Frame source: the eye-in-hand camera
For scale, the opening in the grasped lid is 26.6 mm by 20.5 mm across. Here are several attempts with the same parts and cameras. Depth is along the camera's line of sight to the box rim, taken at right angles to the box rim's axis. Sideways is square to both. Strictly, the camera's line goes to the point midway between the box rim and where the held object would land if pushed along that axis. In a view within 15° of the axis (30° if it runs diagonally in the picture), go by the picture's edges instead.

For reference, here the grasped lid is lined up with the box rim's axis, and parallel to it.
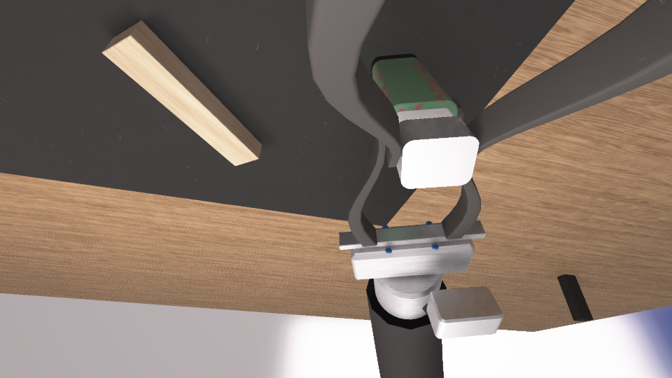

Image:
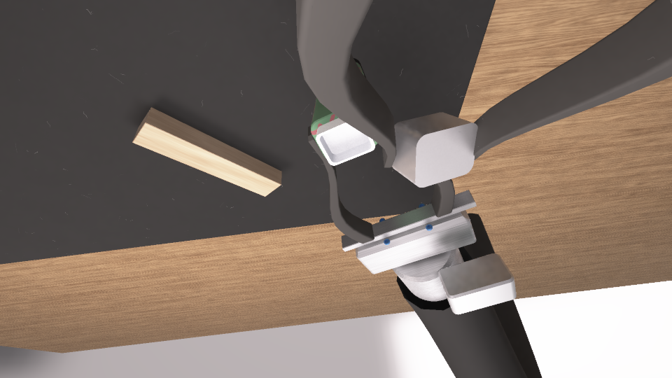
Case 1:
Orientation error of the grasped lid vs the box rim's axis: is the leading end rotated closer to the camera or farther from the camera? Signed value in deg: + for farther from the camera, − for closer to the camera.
2
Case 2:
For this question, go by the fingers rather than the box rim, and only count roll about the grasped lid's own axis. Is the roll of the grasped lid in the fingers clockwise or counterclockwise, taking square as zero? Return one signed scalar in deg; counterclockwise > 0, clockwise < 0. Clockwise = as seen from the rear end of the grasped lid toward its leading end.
1
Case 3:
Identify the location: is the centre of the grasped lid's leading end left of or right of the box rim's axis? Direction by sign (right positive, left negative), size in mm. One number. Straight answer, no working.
33.7
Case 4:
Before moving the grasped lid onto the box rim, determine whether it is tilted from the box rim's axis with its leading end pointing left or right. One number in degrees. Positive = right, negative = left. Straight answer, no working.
-23
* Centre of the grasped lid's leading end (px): (419,141)
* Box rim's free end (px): (345,142)

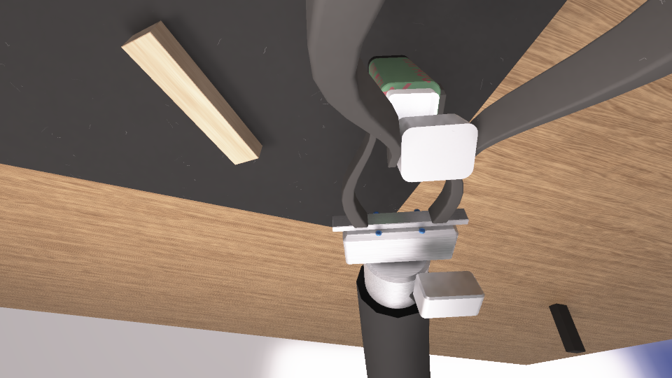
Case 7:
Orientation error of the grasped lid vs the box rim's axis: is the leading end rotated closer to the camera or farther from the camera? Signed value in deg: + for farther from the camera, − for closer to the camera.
6
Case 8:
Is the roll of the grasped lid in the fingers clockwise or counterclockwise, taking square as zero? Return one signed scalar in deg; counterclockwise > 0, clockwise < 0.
0
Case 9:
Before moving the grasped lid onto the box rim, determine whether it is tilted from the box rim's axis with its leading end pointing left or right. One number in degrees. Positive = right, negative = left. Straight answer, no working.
-3
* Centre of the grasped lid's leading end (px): (426,140)
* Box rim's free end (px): (412,112)

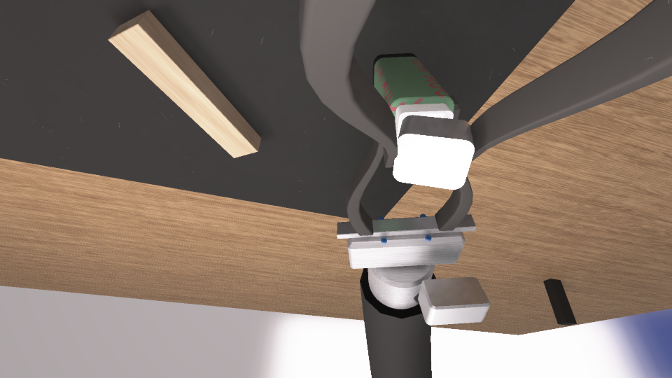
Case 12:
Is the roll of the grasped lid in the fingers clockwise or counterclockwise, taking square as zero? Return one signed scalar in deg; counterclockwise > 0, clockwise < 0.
-5
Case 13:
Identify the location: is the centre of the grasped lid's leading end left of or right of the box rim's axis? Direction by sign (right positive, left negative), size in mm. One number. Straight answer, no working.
1.1
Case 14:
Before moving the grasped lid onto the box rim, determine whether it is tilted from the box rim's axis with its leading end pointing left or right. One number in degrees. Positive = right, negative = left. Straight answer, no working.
13
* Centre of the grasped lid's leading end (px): (432,141)
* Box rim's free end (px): (424,130)

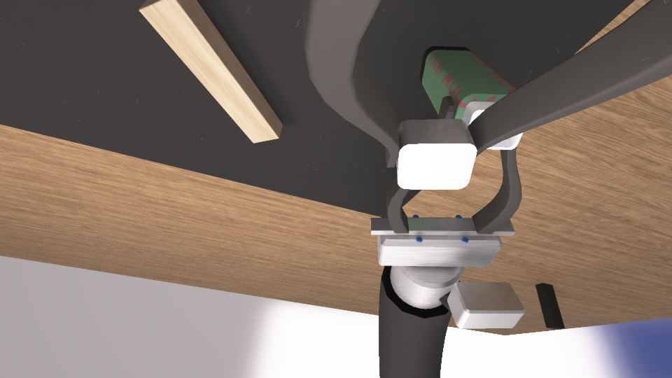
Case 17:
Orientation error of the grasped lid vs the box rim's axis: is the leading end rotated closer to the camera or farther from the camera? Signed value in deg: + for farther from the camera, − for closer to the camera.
0
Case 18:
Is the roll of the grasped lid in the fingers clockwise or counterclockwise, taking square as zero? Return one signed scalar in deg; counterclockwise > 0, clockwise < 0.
0
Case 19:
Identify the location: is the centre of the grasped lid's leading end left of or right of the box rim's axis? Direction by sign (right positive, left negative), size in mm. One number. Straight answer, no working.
-26.0
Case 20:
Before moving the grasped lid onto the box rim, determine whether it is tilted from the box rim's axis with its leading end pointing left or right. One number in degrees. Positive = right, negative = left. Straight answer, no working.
5
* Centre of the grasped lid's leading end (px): (429,142)
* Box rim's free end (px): (495,130)

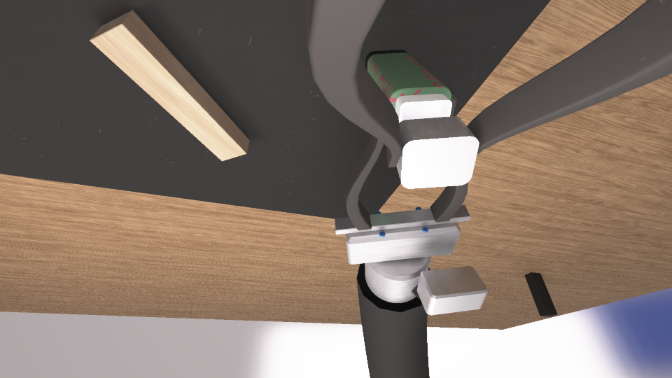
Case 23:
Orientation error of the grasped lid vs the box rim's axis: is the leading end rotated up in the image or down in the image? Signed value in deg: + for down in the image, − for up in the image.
-1
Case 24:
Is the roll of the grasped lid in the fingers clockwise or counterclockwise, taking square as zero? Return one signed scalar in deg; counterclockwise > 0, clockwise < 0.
0
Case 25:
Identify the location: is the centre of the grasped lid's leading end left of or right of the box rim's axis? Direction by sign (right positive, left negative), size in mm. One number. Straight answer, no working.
-5.0
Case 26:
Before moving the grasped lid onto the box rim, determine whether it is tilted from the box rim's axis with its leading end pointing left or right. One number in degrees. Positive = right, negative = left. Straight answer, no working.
4
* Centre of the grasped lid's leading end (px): (427,141)
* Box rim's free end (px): (424,120)

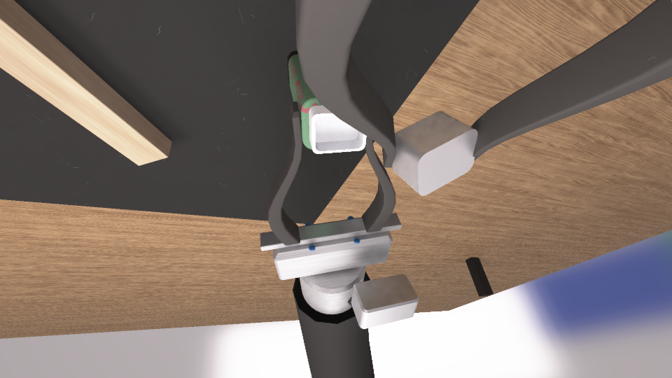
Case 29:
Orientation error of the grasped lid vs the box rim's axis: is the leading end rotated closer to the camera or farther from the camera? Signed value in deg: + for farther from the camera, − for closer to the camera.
-9
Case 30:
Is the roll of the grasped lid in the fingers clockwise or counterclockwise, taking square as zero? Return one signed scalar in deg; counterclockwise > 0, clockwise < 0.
8
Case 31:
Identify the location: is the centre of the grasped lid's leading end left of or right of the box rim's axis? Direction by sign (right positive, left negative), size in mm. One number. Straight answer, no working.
26.8
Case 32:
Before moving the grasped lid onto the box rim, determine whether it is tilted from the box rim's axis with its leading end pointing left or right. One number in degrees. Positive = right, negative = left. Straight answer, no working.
-11
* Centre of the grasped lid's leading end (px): (418,142)
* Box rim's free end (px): (339,133)

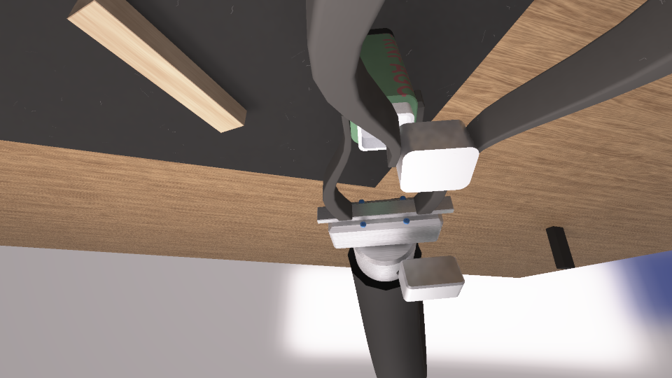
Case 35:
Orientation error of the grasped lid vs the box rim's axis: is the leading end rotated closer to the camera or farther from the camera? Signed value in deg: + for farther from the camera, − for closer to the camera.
0
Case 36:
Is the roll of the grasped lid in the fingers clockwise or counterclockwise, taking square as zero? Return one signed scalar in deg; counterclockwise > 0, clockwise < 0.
0
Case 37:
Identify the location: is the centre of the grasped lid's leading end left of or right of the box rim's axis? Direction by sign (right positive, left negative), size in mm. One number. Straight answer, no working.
17.1
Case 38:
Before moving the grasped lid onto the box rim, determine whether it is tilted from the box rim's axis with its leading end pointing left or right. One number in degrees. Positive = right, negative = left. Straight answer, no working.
0
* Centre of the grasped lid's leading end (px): (427,142)
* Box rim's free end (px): (385,132)
